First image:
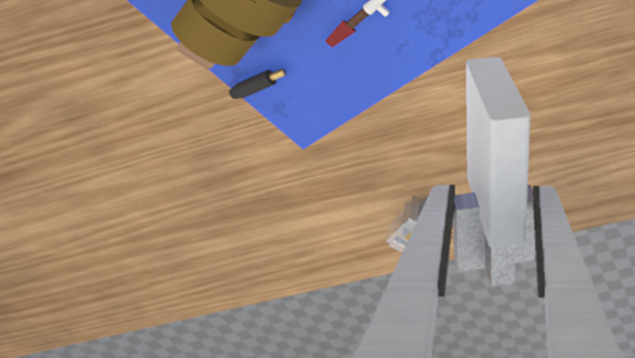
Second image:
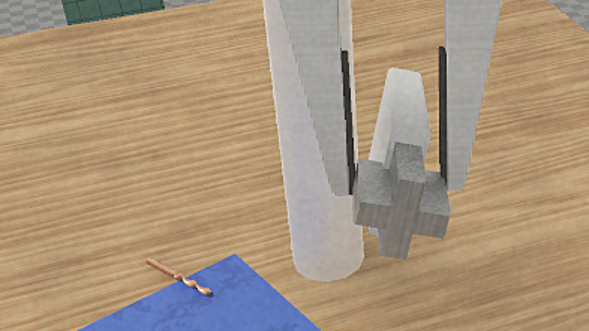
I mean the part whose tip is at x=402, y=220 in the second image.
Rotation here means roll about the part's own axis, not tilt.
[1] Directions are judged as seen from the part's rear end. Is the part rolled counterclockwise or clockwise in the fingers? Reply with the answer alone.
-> counterclockwise
